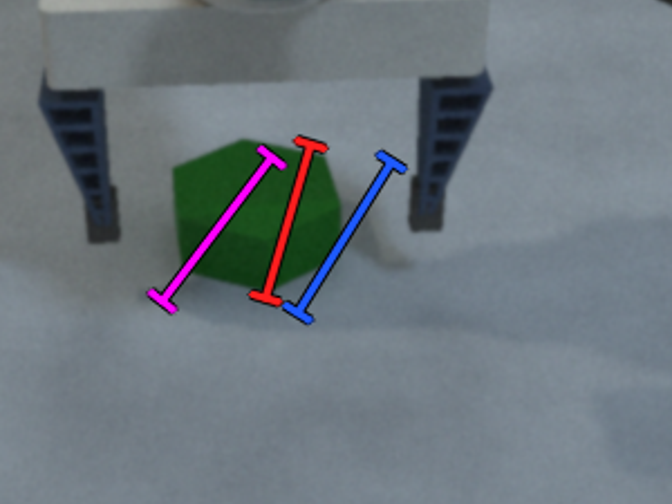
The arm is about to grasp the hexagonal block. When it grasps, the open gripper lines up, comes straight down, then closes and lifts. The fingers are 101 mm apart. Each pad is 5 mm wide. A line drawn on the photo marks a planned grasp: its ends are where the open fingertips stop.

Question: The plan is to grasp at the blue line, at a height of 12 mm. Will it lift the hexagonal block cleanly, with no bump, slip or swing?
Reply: No
